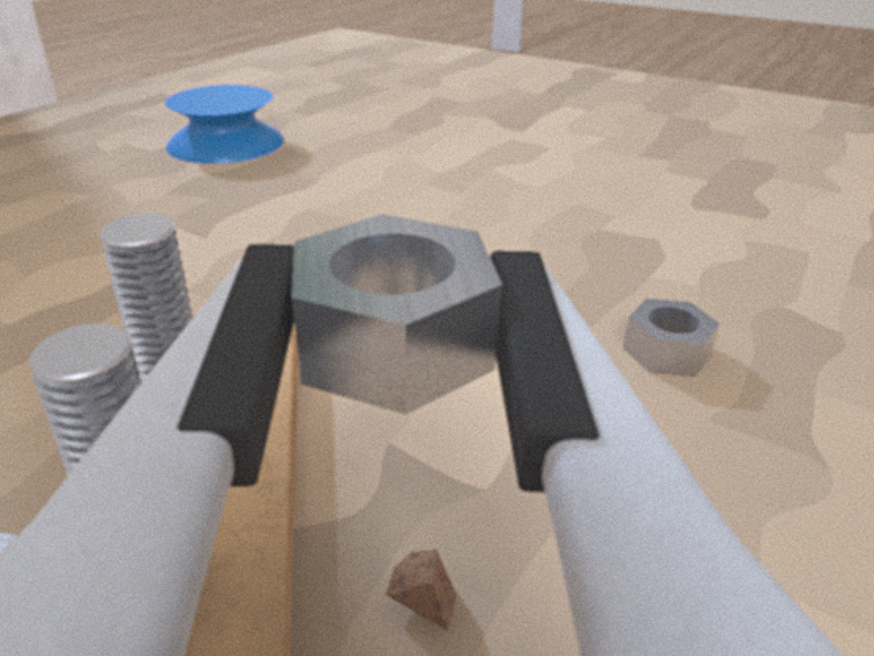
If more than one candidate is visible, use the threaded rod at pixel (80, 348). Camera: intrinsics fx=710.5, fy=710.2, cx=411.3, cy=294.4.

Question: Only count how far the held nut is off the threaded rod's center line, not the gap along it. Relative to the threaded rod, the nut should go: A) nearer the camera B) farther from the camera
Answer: B
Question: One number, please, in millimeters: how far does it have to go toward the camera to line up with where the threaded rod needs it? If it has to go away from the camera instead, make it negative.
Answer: -27.6 mm
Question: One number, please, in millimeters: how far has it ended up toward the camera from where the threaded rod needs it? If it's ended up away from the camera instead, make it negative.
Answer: +27.6 mm
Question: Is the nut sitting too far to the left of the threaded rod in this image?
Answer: No
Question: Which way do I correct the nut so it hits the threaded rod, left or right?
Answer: left
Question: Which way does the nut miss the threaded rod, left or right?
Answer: right
